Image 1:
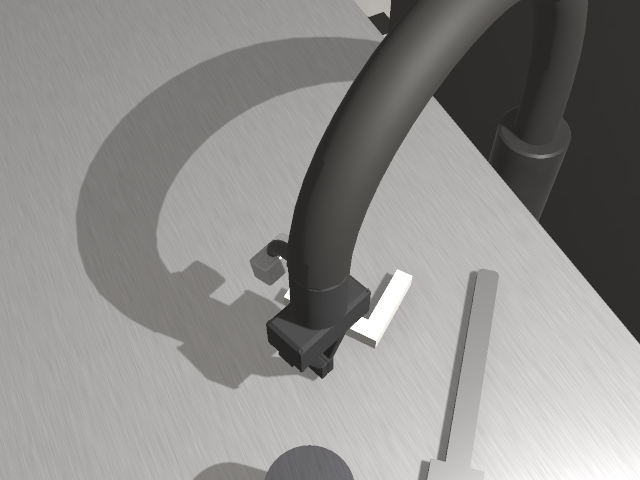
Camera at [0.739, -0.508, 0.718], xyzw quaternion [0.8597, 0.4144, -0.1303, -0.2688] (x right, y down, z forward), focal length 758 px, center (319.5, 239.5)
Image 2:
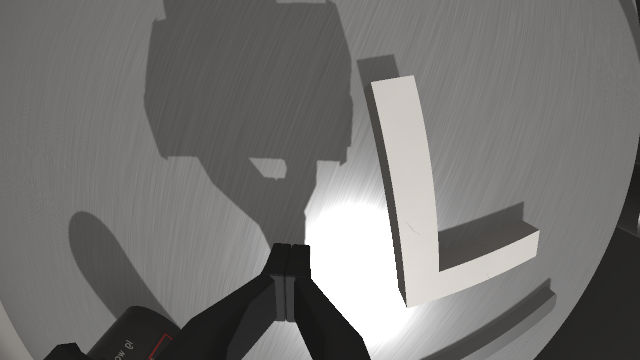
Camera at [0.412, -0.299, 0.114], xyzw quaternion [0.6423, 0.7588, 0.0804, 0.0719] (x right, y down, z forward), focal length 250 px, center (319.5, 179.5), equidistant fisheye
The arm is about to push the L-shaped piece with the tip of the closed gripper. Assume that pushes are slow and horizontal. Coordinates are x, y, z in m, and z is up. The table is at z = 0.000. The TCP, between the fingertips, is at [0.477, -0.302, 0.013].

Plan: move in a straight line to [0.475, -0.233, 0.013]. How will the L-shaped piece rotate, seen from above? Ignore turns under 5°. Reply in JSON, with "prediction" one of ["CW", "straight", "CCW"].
{"prediction": "CCW"}

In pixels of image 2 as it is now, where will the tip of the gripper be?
[426, 276]

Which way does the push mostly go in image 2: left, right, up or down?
right

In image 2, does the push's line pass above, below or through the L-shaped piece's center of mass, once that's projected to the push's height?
Below it

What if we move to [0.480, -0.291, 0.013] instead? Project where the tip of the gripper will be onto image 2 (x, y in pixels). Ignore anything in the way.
[313, 274]

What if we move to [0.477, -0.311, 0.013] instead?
[272, 262]
